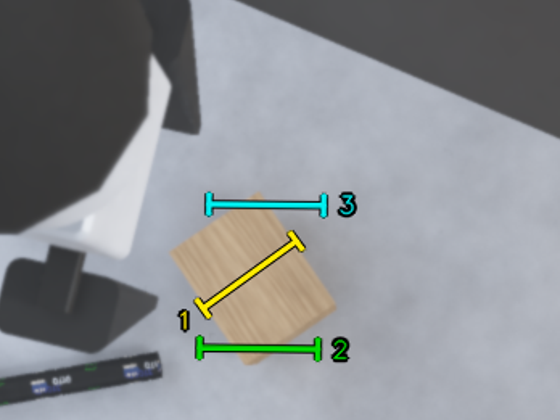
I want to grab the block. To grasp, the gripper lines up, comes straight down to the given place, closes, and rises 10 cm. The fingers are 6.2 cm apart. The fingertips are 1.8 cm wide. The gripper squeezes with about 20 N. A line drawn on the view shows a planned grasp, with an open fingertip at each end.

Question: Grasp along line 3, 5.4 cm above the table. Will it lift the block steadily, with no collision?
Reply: No
